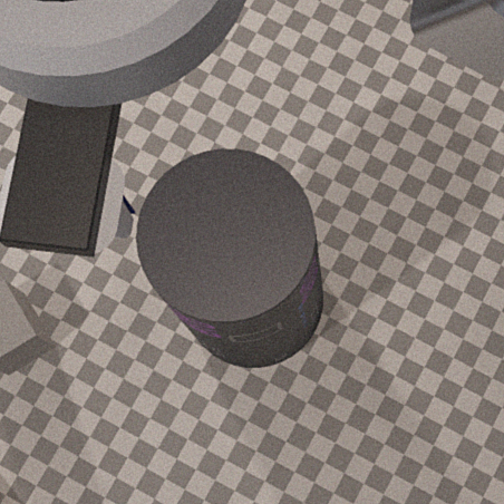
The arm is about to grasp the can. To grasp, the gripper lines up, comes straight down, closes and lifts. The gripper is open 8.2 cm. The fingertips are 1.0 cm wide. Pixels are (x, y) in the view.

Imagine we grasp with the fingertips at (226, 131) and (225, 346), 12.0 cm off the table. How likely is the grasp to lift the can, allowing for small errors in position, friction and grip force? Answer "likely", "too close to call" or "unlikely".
too close to call
